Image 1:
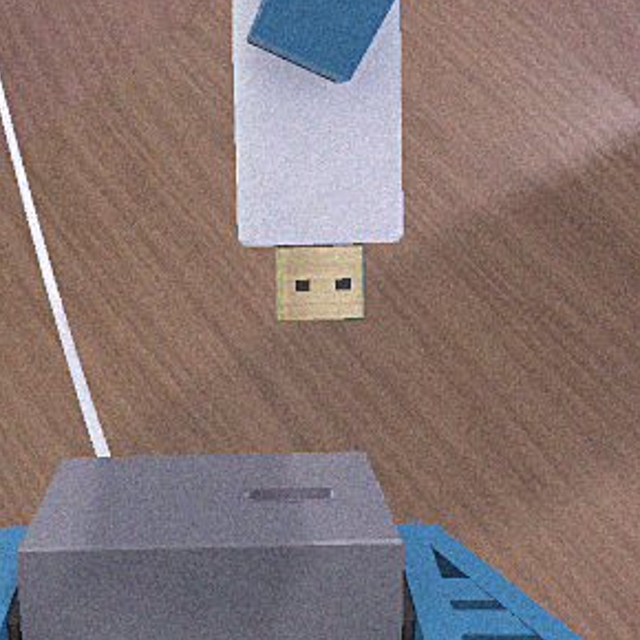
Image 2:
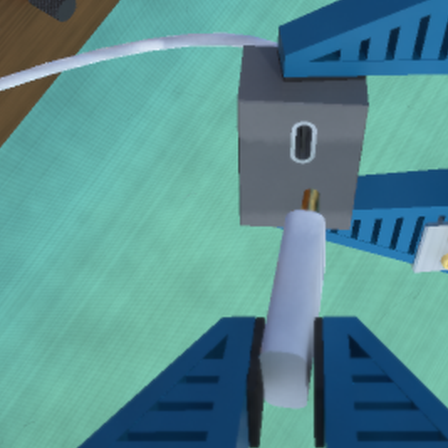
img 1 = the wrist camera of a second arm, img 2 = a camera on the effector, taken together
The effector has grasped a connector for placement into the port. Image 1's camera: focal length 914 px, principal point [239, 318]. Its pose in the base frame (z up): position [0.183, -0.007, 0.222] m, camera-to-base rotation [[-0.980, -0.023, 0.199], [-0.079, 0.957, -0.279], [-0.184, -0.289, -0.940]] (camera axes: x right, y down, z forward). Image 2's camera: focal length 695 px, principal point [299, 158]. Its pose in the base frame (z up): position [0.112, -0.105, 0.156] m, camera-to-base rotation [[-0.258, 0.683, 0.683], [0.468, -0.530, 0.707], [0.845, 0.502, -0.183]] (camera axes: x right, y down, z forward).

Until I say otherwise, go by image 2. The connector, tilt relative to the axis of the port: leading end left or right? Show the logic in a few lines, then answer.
Leading end at [311, 205]
20 mm back along its center line: [294, 314]
If it were straight, that would be at [312, 315]
The difference has a component of 17.7 px left
At about 7.28 px/mm, that's 17.7 / 7.28 = 2.4 mm
Its rear end leans asin(2.4 / 20) = 7° that way, so its leading end points right
Final answer: Right
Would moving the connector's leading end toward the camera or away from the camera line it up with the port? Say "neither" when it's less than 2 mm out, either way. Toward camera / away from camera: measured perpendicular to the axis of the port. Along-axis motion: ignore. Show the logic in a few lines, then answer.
Image 2: leading end at [311, 205], port at [303, 142]
Image 1: leading end at [321, 320], port at [289, 493]
Let g be the gap along the axis, d the offset away from image 2's camera, and s the offset to the right in image 2
s ≈ 1.4 mm
In image 2 it looks 9.9 mm out along the axis: 0.69 g + 0.72 d - 0.01 s = 9.9
In image 1 it looks 15.6 mm out along the axis: 0.92 g - 0.05 d - 0.38 s = 15.6
Solving: g = 17.4 mm, d = -2.9 mm
Final answer: Away
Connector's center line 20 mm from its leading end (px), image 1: [317, 99]
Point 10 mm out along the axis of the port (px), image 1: [288, 394]
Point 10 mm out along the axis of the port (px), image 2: [303, 183]
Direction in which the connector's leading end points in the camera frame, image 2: [0.13, -0.70, 0.70]
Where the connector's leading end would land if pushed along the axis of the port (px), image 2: [311, 130]
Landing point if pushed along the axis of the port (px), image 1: [321, 498]
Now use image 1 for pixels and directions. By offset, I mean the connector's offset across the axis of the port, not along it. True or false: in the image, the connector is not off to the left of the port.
True
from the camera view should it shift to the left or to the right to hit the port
to the left
